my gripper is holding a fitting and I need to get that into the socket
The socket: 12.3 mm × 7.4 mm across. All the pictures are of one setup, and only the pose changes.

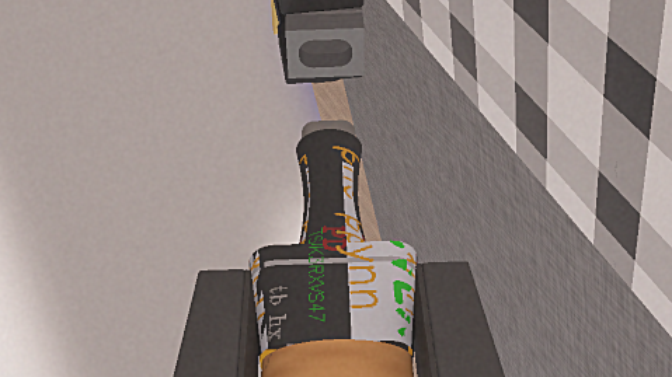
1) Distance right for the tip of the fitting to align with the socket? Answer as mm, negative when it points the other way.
0
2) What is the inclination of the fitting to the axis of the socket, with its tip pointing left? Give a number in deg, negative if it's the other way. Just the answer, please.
0
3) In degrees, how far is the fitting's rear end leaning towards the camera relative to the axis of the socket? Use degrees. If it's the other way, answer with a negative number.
0
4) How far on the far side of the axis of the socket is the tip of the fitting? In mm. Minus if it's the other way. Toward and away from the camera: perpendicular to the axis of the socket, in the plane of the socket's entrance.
0
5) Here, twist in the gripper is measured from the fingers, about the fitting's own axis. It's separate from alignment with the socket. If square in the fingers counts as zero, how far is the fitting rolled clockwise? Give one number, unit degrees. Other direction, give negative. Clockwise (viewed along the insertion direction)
0
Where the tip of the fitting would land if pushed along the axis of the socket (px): (325,53)

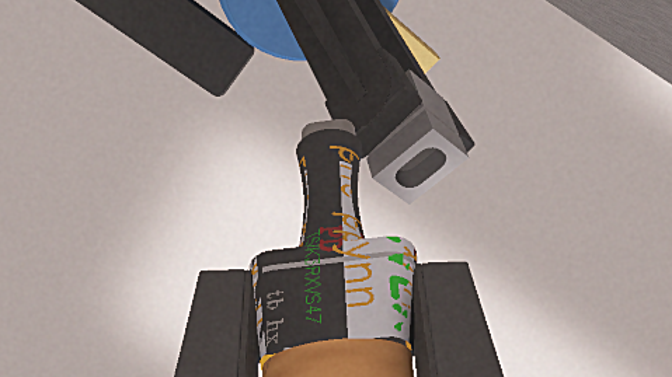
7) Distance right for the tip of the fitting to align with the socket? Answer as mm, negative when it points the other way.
16
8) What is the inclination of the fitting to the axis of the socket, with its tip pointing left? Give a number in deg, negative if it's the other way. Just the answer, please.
-7
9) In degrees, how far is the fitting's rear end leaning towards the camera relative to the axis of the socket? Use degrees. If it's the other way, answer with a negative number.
3
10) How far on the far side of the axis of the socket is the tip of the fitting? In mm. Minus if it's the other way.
-21
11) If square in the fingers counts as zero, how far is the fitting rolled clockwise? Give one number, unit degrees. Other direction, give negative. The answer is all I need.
-7
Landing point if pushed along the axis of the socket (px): (325,120)

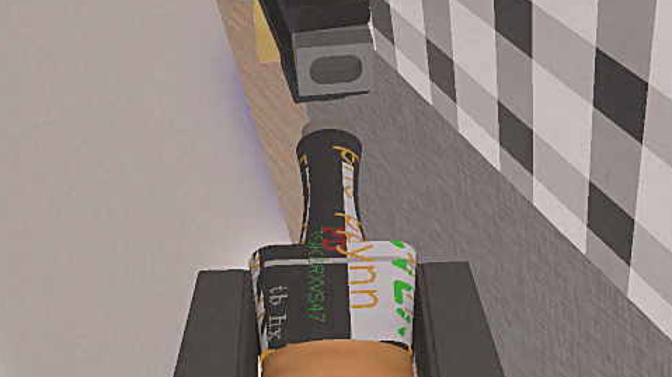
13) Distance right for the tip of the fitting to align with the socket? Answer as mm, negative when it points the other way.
4
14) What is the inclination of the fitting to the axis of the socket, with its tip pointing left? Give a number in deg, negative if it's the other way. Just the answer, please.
-5
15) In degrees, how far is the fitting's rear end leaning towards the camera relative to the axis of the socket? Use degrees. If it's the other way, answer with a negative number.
-2
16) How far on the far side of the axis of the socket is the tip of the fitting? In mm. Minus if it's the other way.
-3
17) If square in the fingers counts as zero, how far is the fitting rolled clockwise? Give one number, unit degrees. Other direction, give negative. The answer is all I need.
0
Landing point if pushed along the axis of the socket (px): (315,60)

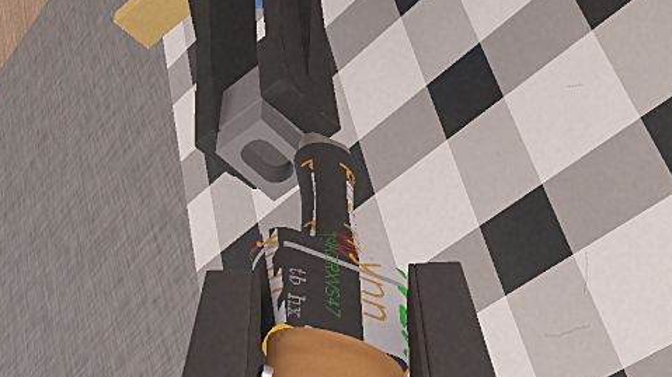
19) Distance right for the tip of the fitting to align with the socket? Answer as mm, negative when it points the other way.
-12
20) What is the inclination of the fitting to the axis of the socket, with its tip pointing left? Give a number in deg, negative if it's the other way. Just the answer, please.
1
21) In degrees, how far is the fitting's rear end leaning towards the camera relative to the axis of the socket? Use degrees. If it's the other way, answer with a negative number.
4
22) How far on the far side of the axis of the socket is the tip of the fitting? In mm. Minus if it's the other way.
-4
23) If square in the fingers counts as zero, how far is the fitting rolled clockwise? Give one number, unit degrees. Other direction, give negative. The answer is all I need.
29
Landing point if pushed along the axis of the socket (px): (324,147)

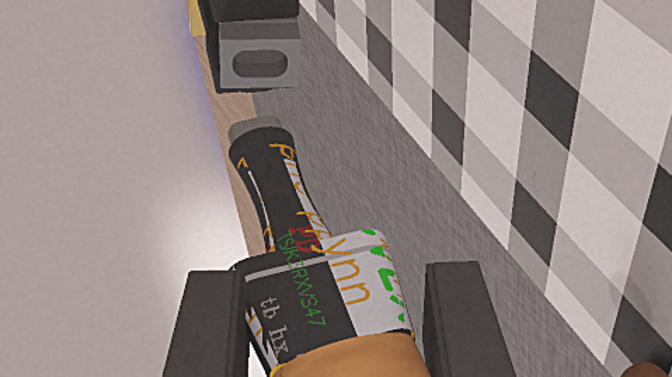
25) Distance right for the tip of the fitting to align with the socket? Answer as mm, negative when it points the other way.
2
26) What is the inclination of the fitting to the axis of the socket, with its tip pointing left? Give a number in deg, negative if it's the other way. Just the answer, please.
11
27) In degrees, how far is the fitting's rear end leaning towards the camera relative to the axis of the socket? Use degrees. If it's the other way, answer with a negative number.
-2
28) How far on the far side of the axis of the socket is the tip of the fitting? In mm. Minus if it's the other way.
-1
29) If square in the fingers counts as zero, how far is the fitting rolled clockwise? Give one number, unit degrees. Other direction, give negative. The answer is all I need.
0
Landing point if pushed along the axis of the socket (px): (248,59)

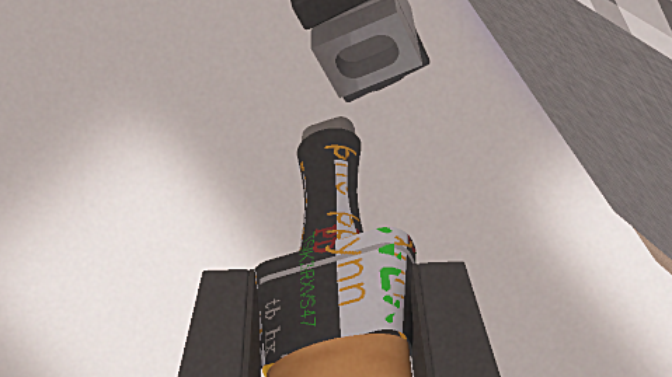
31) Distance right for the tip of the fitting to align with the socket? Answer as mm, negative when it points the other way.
9
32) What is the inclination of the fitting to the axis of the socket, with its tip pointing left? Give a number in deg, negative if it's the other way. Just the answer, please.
0
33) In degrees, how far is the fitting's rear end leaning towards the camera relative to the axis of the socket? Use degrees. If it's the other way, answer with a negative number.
0
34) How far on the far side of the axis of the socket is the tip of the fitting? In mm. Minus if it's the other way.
17
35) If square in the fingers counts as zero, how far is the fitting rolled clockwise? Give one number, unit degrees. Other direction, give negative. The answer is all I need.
-19
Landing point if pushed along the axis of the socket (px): (328,129)

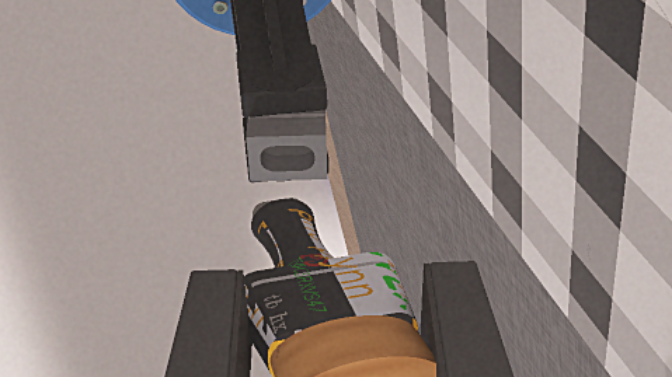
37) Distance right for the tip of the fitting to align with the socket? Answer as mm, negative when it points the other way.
2
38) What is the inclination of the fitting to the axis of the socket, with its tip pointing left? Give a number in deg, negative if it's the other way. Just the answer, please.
11
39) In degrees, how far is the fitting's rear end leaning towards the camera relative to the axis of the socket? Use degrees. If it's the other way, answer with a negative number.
22
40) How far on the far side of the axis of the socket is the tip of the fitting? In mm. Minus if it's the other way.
0
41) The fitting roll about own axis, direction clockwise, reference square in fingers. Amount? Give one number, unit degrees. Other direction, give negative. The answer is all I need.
-2
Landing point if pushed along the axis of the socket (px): (279,159)

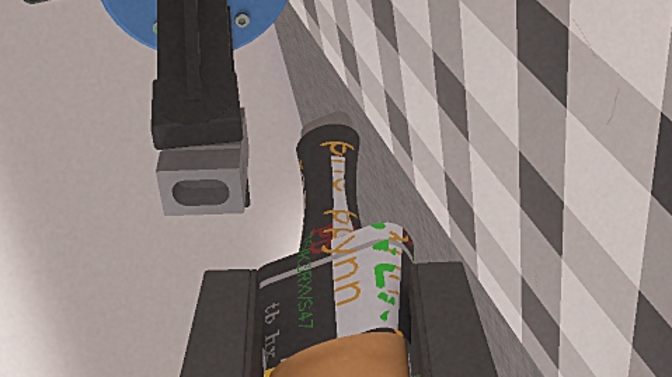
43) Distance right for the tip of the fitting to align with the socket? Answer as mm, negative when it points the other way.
-25
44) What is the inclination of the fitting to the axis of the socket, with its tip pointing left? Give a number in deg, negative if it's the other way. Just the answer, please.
0
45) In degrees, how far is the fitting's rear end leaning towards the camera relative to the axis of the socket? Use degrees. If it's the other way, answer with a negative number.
-1
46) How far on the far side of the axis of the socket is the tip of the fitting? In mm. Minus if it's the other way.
-21
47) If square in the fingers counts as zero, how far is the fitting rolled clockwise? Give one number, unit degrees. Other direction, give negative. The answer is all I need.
-25
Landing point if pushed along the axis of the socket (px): (327,120)
